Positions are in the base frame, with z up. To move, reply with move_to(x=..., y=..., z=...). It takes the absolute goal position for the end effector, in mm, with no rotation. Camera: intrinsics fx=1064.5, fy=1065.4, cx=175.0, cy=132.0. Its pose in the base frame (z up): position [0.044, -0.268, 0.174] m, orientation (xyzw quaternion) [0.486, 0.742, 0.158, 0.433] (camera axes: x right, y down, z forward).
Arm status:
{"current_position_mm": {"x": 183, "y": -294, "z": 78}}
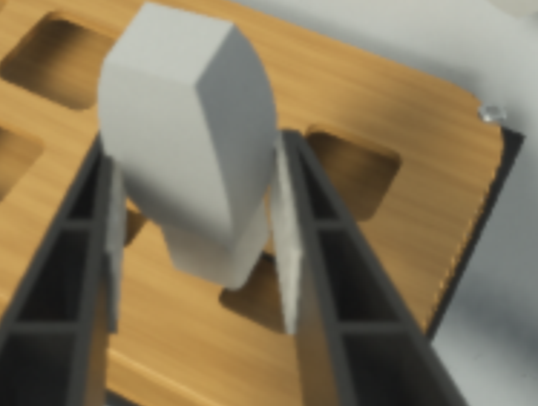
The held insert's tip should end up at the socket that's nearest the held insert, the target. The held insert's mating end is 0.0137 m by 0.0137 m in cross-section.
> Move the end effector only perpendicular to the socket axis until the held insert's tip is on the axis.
move_to(x=182, y=-286, z=73)
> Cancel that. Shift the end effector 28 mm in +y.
move_to(x=183, y=-266, z=78)
